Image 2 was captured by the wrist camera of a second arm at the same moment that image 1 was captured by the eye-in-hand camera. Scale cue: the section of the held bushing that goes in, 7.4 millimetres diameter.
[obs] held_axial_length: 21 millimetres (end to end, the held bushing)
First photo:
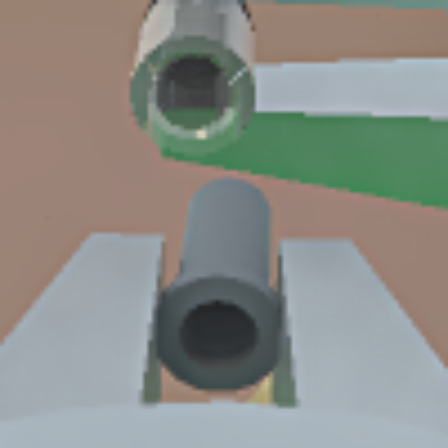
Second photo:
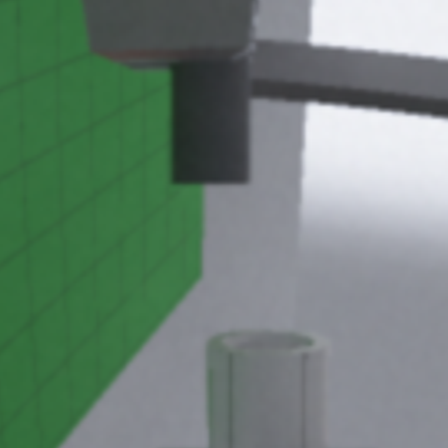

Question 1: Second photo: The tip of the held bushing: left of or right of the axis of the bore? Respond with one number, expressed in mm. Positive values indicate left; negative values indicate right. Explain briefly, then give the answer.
Leading end at (210, 183), bore at (268, 341)
Gap along the axis ≈ 16.1 mm
Pushed straight in, it lands at (212, 349)
Its miss has a component of 56.0 px left
Scale that way ≈ 10.18 px/mm
Offset = 56.0 / 10.18 = 5.5 mm
Final answer: 5.5
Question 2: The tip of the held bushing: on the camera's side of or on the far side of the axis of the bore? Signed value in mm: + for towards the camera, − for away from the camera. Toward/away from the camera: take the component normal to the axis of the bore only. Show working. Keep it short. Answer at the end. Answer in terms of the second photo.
The second photo: leading end at (210, 183), bore at (268, 341)
The first photo: leading end at (229, 216), bore at (192, 96)
Let g be the gap along the axis, d the offset away from the second photo's camera, and s the offset to the right in the second photo
s ≈ -5.5 mm
In the second photo it looks 14.9 mm out along the axis: 0.98 g + 0.21 d + 0.01 s = 14.9
In the first photo it looks 4.0 mm across the axis (right is positive): -1.0 d - 0.07 s = 4.0
Solving: g = 16.0 mm, d = -3.6 mm
Final answer: 3.6
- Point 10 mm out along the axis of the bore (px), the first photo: (189, 132)
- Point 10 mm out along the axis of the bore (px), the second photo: (268, 242)
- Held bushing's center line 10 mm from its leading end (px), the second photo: (209, 78)
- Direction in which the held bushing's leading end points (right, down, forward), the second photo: [0.00, 0.96, 0.28]
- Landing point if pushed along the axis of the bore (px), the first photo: (229, 148)
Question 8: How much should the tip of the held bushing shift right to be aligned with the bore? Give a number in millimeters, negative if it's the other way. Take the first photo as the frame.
-3.8
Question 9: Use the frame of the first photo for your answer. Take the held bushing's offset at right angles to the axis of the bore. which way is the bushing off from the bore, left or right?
right
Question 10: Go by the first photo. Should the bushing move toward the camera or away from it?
toward
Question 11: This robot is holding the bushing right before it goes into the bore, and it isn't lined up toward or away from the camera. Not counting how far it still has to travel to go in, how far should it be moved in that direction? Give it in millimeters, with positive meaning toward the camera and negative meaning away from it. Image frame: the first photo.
+5.4 mm
